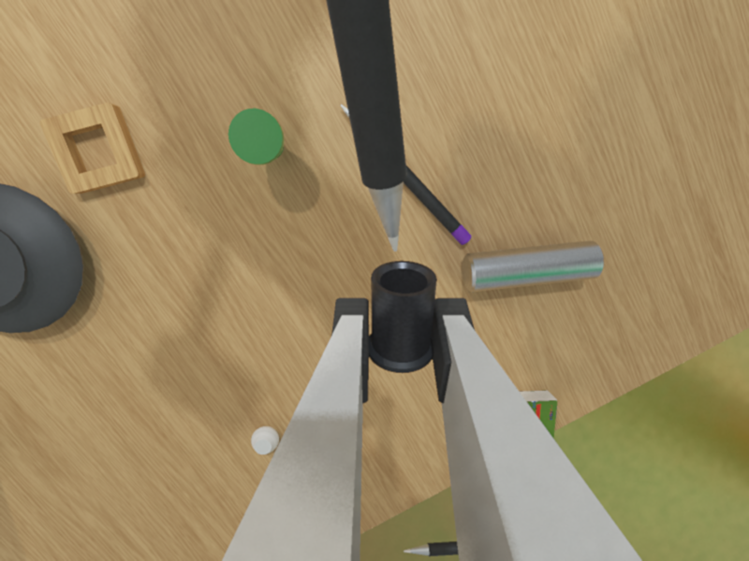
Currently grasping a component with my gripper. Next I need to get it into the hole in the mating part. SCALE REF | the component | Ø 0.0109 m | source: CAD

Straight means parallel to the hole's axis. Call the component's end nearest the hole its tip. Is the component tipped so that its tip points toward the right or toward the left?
Its tip points toward the right.

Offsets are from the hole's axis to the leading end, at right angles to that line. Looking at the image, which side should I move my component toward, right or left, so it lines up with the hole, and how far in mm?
Right, 2.7 mm

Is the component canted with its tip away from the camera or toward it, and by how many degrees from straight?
Tip away from the camera, 13°

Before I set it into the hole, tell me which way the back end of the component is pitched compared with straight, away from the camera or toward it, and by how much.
Toward the camera by 13°

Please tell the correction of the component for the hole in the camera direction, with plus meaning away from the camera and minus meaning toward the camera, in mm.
-1.6 mm
